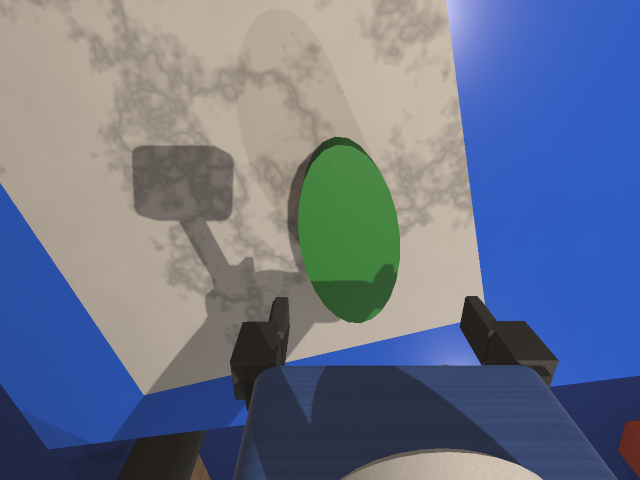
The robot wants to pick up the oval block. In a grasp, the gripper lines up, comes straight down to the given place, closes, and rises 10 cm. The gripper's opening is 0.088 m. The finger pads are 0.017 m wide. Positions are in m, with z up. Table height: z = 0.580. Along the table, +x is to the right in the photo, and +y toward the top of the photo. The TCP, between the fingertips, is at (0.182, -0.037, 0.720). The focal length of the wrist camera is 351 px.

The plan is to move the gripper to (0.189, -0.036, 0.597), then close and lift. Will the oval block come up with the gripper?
No.

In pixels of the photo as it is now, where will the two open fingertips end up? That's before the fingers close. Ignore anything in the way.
(308, 224) and (415, 223)

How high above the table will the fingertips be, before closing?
0.017 m

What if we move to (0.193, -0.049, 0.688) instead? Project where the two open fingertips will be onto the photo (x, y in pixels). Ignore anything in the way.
(311, 298) and (456, 297)

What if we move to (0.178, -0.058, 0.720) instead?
(282, 345) and (447, 344)

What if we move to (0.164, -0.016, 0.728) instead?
(246, 285) and (435, 284)

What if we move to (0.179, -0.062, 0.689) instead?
(289, 317) and (432, 316)
